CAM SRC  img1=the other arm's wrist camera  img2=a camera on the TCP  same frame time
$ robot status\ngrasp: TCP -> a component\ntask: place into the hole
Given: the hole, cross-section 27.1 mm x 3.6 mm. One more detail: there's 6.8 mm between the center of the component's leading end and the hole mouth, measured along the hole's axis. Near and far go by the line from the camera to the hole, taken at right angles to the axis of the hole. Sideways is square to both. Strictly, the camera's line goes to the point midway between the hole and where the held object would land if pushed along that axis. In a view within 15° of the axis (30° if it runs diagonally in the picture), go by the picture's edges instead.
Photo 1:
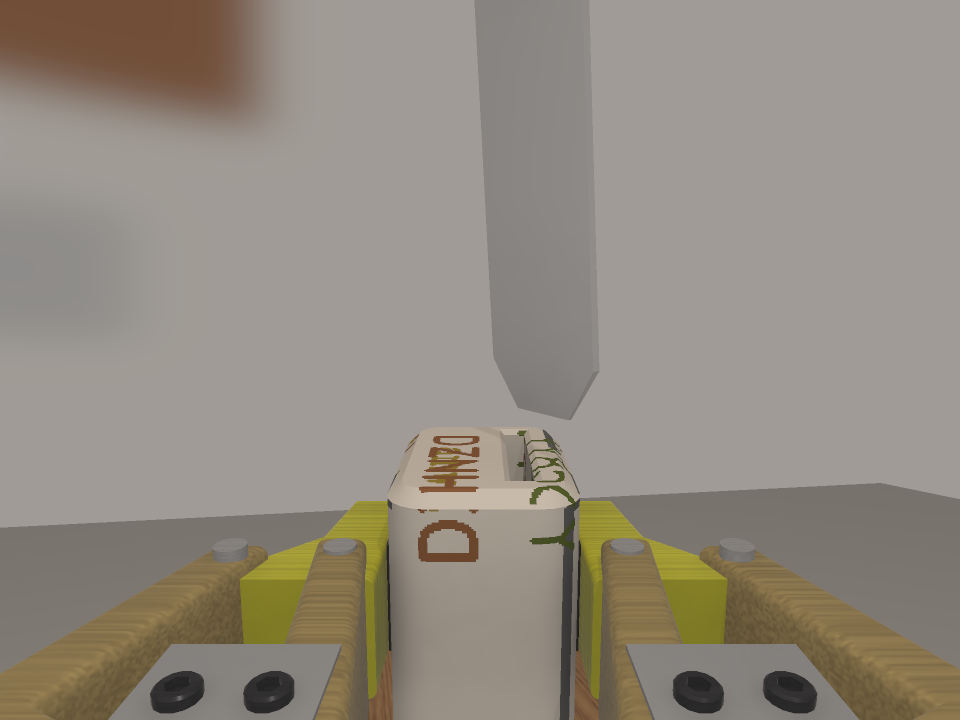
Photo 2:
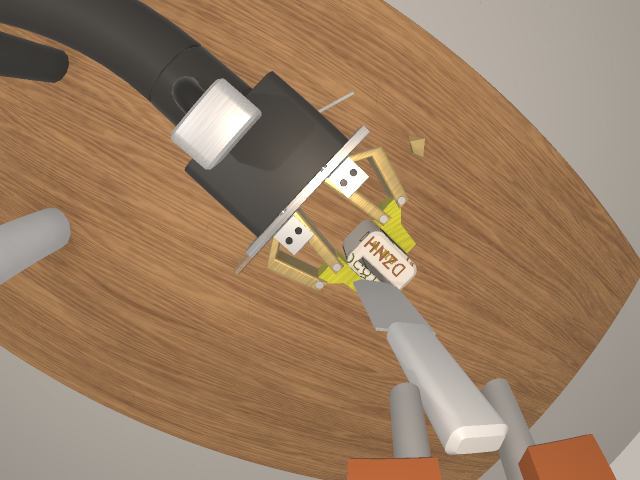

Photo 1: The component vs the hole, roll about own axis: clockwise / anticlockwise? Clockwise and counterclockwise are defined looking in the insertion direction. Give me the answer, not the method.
anticlockwise

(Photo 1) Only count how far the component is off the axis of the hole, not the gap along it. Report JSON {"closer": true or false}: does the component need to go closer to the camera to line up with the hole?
{"closer": false}

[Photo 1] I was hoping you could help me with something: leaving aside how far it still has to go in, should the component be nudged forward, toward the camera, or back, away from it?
back

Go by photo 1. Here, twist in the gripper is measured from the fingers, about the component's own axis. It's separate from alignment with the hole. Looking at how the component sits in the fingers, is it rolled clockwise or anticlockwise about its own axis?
clockwise

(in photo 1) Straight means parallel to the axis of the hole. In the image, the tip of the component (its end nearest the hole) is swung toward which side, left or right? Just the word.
right

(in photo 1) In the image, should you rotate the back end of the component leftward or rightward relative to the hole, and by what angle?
Rightward, 3°
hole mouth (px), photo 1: (518, 451)
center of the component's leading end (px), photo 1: (543, 413)
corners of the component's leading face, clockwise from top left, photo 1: (517, 408), (520, 407), (571, 419), (568, 420)
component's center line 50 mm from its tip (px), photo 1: (529, 80)
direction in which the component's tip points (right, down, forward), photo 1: [0.06, 0.99, 0.15]
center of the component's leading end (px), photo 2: (372, 281)
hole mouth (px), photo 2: (377, 274)
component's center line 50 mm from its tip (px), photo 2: (395, 314)
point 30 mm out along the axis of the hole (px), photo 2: (387, 293)
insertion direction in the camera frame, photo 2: [-0.01, -0.21, 0.98]
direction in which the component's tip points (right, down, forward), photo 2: [-0.06, -0.18, 0.98]
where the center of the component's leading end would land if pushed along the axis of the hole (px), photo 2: (370, 277)
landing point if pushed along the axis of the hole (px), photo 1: (542, 454)

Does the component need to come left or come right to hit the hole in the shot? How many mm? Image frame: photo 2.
Right, 4.2 mm

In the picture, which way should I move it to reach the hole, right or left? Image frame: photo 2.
right
